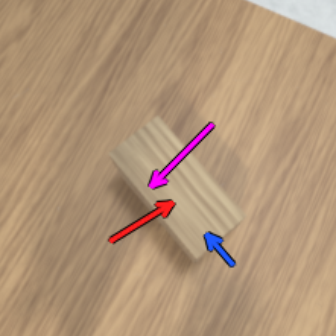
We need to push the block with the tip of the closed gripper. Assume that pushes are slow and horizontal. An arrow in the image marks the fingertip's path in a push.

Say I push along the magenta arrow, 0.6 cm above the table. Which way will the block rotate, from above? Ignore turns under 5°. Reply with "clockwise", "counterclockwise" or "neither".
counterclockwise
